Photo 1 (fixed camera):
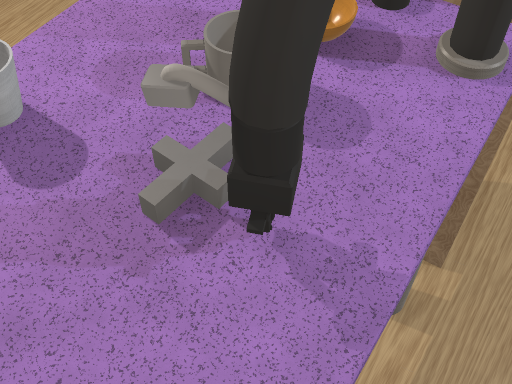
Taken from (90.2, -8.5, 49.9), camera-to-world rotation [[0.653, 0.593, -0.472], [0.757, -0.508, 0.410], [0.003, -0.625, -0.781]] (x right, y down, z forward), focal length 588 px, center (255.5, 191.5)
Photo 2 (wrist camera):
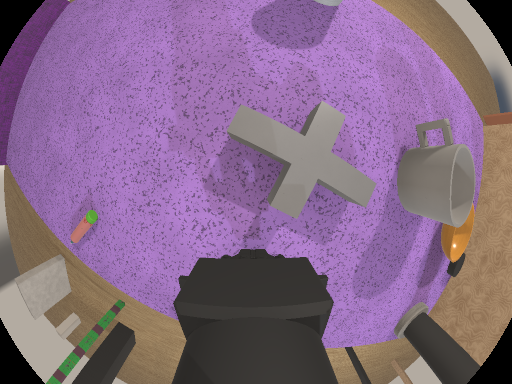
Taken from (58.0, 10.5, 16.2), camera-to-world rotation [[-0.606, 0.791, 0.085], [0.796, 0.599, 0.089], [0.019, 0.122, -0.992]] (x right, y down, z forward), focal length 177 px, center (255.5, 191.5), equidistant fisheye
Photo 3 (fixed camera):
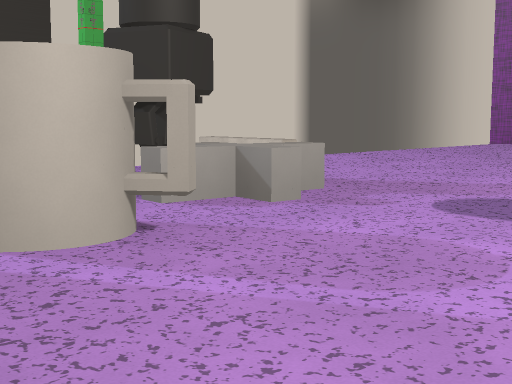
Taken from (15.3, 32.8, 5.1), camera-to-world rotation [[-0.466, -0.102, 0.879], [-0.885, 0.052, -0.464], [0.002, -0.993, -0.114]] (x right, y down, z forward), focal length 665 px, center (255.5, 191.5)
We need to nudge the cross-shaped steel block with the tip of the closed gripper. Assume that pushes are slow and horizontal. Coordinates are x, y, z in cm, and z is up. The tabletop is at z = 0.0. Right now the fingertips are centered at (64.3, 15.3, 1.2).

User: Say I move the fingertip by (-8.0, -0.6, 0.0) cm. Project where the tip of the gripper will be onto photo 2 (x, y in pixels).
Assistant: (303, 183)

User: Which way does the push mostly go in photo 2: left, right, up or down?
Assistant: up

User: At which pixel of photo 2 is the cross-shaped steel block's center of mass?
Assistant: (305, 158)

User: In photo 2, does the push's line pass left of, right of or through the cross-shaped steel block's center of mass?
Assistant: Right of it

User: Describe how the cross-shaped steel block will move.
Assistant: It slides, and turns counterclockwise by about 20° (seen from above).

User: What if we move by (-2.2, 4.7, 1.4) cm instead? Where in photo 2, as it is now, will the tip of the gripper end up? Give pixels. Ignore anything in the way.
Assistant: (308, 271)
